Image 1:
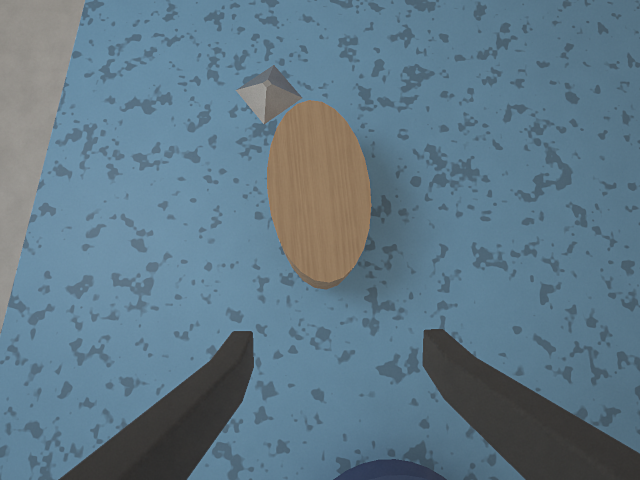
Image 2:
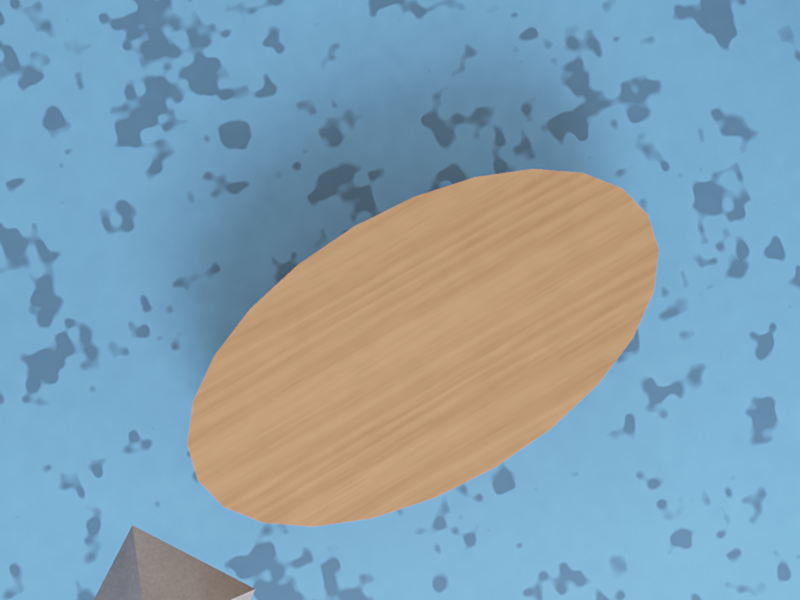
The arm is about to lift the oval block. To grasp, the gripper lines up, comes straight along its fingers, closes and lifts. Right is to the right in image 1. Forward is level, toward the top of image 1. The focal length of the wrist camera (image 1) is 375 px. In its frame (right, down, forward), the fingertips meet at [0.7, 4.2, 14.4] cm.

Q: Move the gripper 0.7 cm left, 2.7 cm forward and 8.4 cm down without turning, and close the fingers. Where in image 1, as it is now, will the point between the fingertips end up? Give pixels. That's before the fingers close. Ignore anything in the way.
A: [317, 294]

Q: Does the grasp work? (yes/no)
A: no

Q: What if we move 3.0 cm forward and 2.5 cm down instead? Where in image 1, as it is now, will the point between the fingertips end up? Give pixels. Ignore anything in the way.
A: [334, 279]

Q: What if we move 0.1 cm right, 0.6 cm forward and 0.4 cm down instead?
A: [339, 333]
